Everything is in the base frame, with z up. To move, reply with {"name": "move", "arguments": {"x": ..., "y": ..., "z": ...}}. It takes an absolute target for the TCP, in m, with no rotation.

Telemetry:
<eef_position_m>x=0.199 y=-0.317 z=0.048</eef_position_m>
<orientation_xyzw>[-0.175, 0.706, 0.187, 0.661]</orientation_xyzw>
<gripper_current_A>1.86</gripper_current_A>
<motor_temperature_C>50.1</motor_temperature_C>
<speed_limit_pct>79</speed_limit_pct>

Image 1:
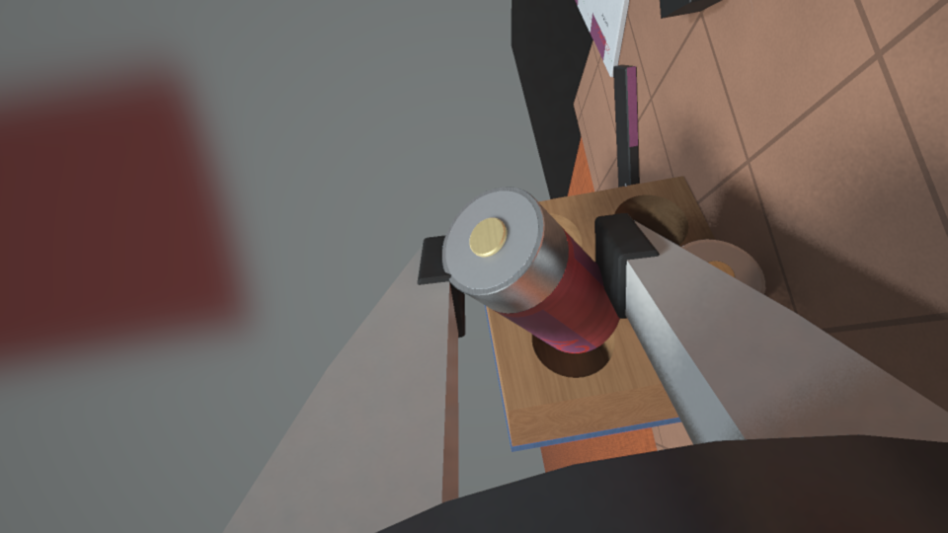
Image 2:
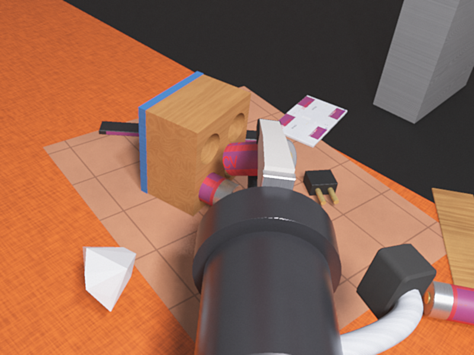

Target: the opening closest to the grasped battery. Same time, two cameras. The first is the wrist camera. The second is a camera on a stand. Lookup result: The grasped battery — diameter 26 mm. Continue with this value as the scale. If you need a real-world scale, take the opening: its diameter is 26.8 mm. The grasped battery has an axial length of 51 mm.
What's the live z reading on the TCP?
0.048 m
